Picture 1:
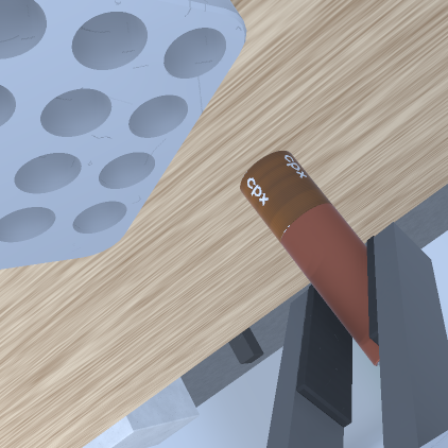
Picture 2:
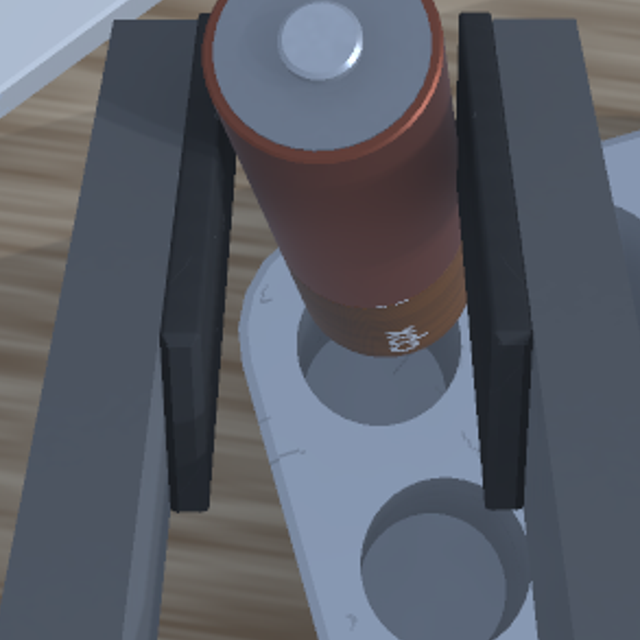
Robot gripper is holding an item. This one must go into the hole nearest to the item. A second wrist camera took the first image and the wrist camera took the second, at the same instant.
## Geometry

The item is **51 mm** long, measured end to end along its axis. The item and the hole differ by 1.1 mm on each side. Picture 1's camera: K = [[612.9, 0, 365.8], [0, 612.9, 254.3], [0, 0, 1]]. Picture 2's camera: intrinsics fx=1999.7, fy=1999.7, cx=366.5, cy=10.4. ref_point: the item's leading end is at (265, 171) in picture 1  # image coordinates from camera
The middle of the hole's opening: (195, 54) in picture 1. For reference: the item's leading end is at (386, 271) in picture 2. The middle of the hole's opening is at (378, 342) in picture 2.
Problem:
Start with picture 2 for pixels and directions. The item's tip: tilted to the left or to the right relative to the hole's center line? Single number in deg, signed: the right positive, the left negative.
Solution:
5.4

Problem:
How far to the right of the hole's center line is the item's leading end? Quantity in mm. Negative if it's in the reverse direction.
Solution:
0.0

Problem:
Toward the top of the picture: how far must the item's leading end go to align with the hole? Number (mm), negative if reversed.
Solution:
1.2

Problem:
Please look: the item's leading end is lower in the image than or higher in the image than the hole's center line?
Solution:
lower

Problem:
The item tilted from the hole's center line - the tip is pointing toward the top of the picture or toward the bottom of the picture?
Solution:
down
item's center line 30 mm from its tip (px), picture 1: (344, 272)
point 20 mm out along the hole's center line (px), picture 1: (233, 115)
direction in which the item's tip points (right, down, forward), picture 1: [-0.61, -0.75, 0.25]
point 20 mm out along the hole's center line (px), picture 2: (382, 301)
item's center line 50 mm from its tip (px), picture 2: (321, 45)
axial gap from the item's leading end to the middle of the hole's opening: 37.5 mm
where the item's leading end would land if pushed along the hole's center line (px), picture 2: (379, 355)
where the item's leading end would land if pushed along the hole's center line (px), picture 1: (192, 52)

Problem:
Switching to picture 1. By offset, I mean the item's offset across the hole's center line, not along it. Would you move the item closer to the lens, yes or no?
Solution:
No
